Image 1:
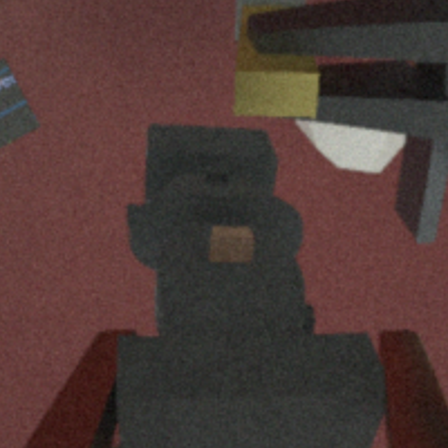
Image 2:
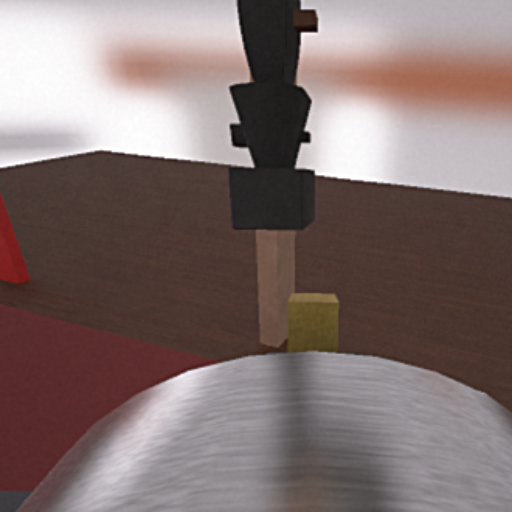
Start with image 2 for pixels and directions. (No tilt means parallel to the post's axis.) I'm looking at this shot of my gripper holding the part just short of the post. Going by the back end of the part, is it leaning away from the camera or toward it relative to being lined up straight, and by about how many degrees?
Toward the camera, 8°
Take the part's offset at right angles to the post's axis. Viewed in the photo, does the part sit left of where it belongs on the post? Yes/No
Yes
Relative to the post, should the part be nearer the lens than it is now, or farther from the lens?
Nearer
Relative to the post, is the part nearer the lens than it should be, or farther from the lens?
Farther
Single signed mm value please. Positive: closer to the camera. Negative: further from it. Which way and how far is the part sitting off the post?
-14
